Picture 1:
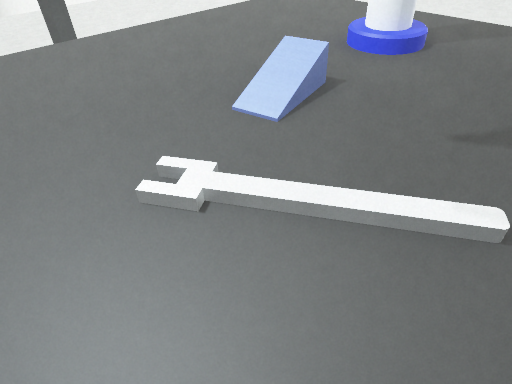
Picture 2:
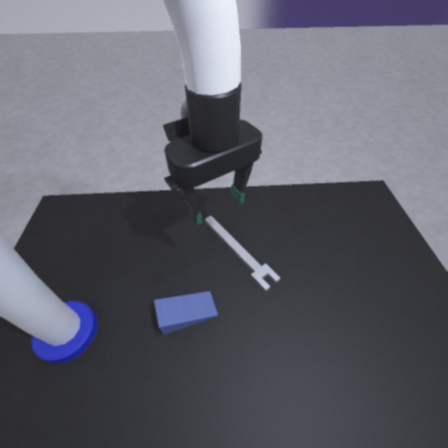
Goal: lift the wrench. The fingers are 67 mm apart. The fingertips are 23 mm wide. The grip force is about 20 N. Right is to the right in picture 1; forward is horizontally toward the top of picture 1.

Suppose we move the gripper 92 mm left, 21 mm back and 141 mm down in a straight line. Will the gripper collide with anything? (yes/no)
no
